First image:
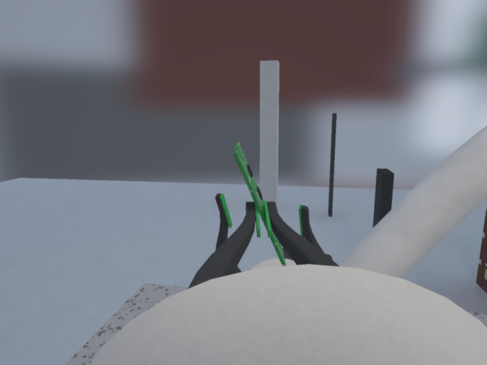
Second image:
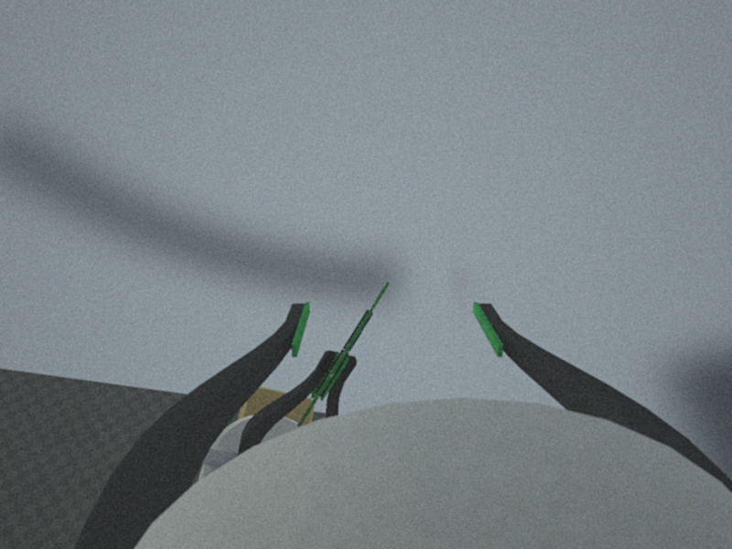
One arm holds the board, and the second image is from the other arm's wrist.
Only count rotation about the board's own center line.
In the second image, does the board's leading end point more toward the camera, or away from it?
Toward
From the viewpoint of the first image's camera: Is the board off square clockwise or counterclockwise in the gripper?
Counterclockwise
